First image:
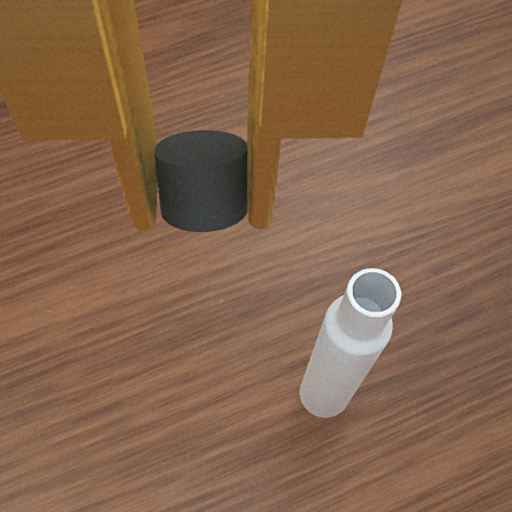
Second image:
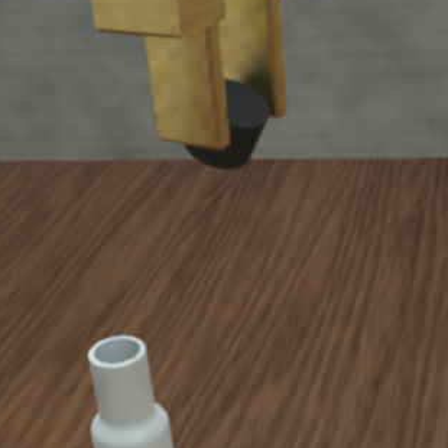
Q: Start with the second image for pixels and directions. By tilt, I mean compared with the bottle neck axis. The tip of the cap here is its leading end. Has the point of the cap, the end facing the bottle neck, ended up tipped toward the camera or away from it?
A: Away from it

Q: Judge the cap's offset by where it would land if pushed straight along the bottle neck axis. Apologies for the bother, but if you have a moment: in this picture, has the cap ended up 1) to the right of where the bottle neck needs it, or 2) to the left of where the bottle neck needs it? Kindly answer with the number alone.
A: 1

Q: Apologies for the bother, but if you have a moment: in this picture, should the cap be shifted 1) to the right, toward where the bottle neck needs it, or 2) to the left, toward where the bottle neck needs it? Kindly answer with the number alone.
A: 2

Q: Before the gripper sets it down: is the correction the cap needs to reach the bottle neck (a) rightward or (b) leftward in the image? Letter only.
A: b

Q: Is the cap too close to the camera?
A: No.

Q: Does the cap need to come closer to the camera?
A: Yes.

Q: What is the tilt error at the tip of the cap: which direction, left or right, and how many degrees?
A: Left, 22°

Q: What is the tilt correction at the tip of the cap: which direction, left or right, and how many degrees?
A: Right, 22°

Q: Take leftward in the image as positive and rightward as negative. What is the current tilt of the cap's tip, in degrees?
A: 22°
